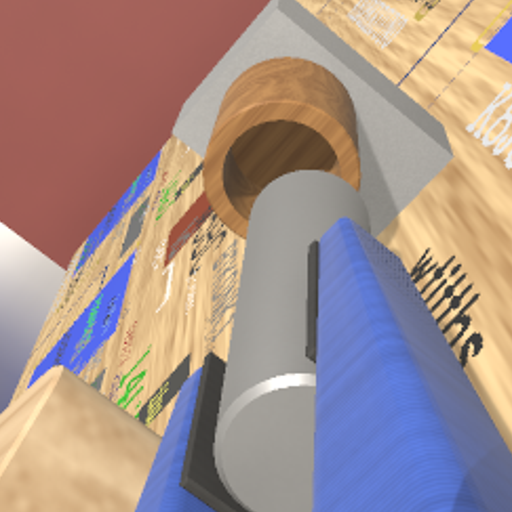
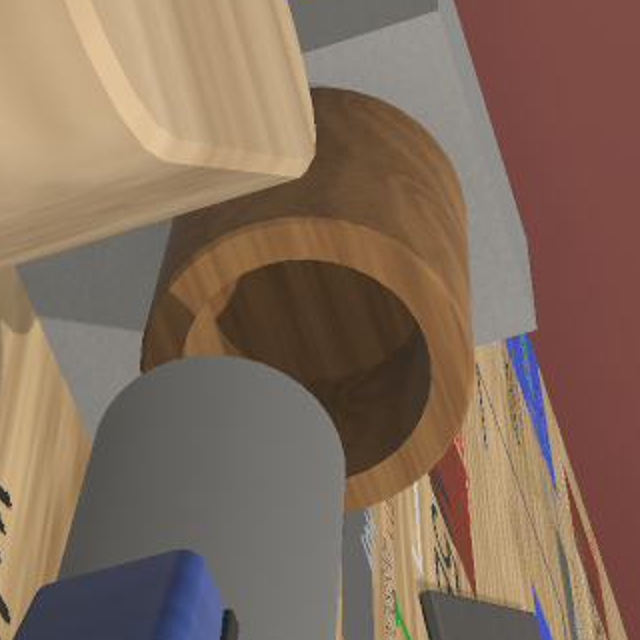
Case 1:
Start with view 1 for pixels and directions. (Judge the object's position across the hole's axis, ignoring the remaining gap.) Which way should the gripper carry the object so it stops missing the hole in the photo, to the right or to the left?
It should carry it to the left.

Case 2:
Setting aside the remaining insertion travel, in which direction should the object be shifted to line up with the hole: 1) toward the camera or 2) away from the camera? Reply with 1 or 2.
1

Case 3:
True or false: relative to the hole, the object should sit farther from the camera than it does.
False

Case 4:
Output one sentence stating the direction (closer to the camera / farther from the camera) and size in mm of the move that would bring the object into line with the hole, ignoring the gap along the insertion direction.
Move it 3.9 mm closer to the camera.
